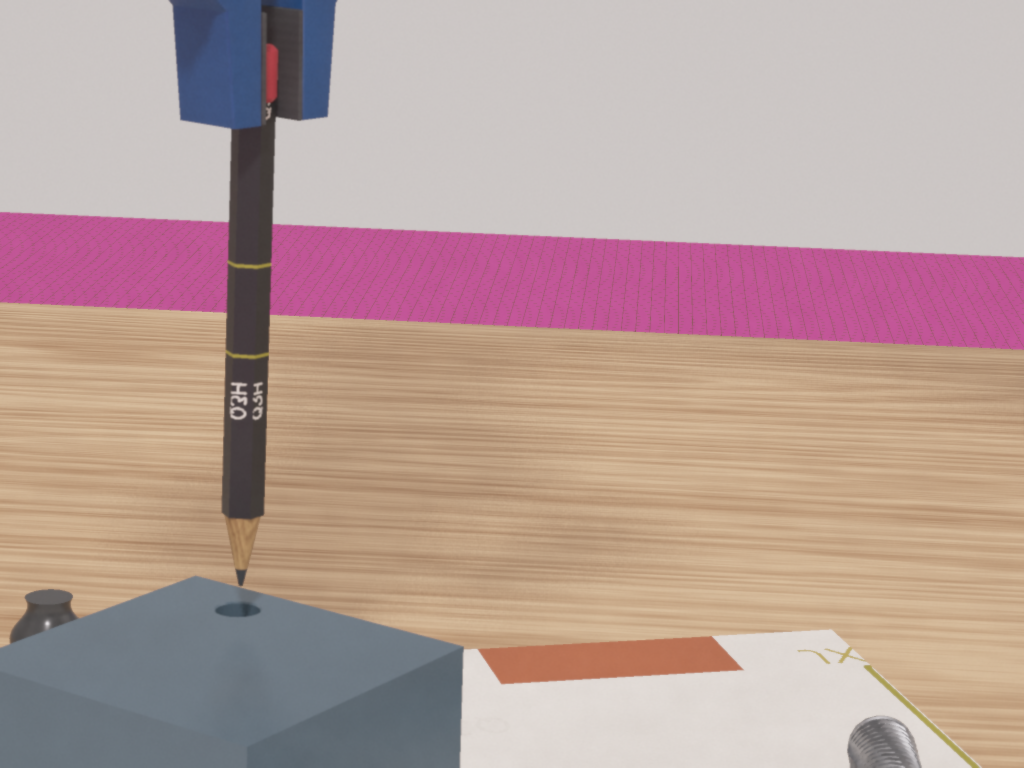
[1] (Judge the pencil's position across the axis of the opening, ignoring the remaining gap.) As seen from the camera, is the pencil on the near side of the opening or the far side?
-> near
